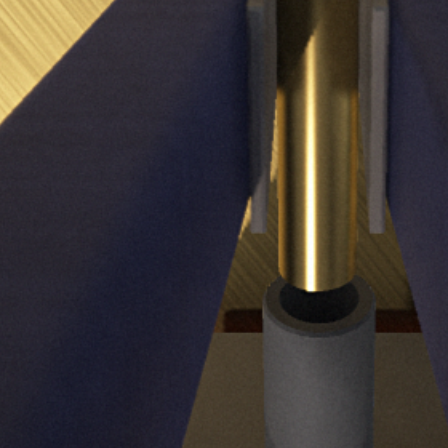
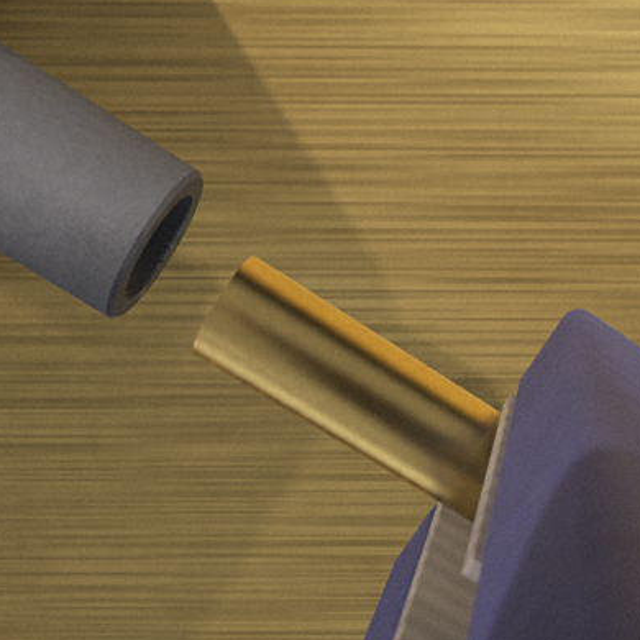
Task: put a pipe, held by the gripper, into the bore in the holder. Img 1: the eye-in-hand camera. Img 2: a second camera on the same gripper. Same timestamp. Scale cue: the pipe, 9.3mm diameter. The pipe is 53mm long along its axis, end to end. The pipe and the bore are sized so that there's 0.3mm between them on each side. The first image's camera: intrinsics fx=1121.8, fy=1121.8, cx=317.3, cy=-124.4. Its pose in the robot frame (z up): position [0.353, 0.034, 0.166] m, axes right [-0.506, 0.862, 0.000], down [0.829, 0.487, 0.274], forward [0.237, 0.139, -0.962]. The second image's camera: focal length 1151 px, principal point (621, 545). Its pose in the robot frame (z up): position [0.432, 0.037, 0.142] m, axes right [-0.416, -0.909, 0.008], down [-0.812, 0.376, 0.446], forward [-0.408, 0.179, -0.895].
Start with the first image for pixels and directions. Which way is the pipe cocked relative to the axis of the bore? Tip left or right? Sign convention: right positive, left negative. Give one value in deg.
0
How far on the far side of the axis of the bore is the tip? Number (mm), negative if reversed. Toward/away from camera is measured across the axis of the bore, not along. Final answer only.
-4
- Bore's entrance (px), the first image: (319, 297)
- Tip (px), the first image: (317, 266)
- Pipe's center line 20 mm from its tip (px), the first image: (317, 114)
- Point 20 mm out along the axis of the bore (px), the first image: (319, 152)
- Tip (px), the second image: (223, 304)
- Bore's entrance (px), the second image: (159, 247)
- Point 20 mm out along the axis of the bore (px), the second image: (373, 381)
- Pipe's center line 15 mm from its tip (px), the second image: (386, 405)
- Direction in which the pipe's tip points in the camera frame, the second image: [-0.82, -0.51, -0.26]
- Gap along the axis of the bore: 7 mm
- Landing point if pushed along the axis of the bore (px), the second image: (144, 255)
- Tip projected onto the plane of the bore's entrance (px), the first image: (317, 315)
